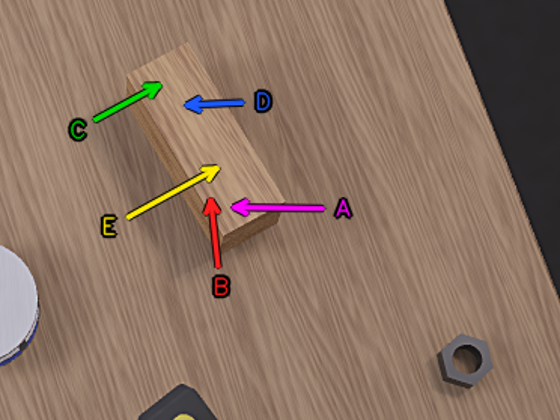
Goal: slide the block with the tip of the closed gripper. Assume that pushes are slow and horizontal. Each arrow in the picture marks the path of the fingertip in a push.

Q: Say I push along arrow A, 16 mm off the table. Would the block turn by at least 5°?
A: Yes.
